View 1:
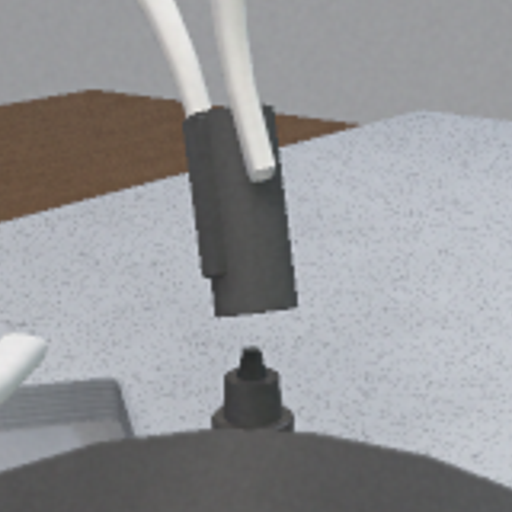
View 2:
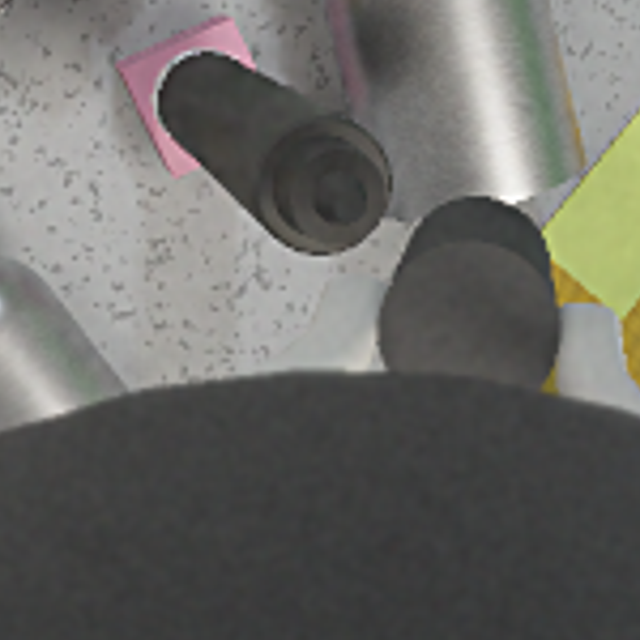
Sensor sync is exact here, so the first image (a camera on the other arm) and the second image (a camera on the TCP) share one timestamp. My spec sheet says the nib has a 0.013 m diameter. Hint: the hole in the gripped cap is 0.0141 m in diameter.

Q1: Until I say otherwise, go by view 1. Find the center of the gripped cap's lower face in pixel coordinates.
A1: [257, 312]
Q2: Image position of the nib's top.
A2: [251, 349]
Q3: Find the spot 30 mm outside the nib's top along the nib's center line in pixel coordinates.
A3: [248, 211]
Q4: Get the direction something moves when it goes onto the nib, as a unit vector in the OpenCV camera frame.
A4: [-0.02, 0.95, 0.33]
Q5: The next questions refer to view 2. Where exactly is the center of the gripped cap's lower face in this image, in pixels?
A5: [477, 269]
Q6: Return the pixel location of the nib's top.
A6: [350, 206]
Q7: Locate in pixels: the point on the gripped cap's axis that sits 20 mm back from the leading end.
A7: [473, 297]
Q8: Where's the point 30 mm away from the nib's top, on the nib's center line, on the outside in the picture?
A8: [415, 253]
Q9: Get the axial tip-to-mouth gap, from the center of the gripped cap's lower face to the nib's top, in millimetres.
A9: 12.7 mm
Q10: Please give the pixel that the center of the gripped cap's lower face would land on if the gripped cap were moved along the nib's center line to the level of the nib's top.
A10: [447, 248]
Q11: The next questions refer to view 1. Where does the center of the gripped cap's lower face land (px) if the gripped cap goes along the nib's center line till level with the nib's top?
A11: [258, 371]
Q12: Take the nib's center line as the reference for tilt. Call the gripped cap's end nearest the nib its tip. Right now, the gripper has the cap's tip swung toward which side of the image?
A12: Right
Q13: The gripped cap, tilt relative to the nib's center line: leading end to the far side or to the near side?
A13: near side
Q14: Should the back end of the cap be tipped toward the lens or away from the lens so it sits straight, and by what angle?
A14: Toward the lens, 17°
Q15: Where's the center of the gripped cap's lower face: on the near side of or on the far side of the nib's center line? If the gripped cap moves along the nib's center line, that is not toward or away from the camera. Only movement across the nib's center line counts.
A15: near side
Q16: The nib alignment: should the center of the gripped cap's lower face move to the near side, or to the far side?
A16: far side
